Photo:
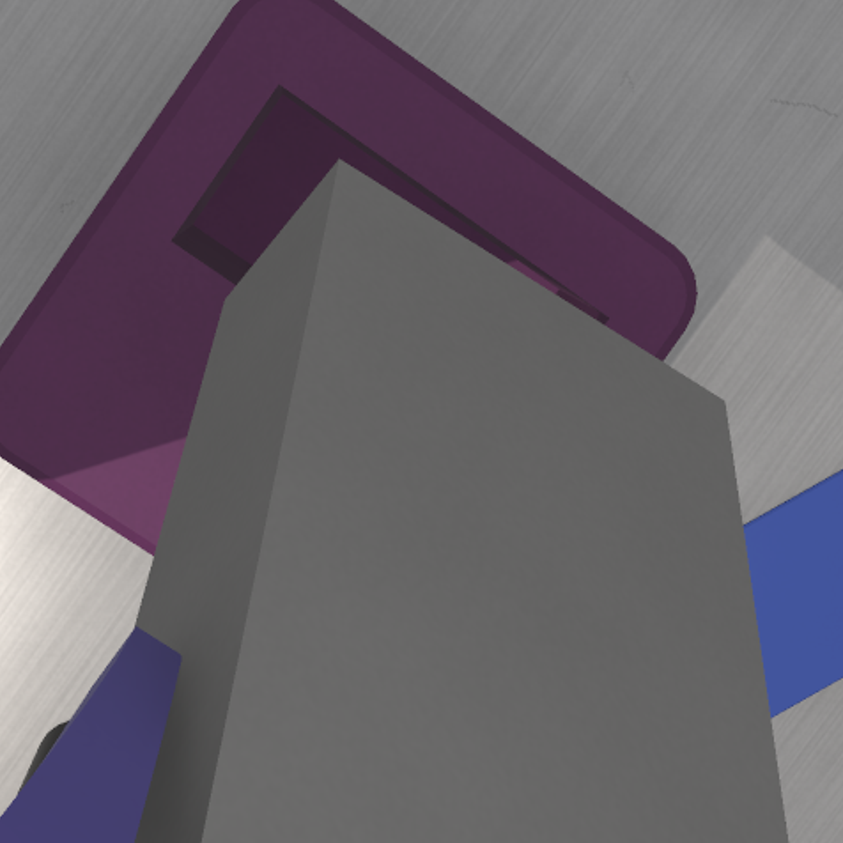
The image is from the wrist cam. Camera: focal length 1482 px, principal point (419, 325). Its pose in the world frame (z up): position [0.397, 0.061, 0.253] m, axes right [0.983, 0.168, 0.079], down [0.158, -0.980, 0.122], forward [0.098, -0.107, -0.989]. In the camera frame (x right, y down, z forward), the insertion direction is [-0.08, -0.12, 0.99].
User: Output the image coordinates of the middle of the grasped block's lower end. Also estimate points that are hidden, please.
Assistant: (478, 345)
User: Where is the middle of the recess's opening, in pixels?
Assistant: (393, 280)
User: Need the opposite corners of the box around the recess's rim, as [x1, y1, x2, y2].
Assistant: [170, 84, 609, 467]
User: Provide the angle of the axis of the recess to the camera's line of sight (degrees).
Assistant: 6 degrees
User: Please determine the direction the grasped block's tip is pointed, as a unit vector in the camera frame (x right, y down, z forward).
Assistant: [0.07, -0.62, 0.78]
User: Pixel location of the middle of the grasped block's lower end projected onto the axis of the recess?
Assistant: (413, 309)
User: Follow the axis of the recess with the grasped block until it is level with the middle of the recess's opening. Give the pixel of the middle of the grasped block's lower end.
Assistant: (447, 310)
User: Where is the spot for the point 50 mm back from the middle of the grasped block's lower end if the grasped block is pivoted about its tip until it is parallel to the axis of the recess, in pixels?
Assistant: (555, 432)
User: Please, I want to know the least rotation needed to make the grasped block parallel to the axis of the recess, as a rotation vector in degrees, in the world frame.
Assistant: [-32, 3, 0]
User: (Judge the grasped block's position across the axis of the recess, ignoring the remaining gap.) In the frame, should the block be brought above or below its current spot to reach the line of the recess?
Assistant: Above
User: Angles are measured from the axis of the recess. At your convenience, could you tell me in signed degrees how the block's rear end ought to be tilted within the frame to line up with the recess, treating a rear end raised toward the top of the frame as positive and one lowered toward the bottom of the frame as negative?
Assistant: +31°
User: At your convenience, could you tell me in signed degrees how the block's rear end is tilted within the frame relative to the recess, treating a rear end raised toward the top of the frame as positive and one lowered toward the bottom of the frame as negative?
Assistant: -31°
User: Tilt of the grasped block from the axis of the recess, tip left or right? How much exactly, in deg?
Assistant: Right, 8 degrees
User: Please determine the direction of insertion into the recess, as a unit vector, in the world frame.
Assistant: [0.00, 0.00, -1.00]
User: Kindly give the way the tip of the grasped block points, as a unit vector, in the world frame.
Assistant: [0.04, 0.54, -0.84]
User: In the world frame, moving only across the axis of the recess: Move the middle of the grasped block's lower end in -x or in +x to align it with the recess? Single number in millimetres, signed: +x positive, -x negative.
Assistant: -7.9
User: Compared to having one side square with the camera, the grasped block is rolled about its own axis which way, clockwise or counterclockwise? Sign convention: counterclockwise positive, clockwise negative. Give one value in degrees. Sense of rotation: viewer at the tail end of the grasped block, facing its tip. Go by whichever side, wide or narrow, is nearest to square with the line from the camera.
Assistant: -34
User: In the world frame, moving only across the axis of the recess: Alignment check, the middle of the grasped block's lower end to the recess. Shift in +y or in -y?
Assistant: +y
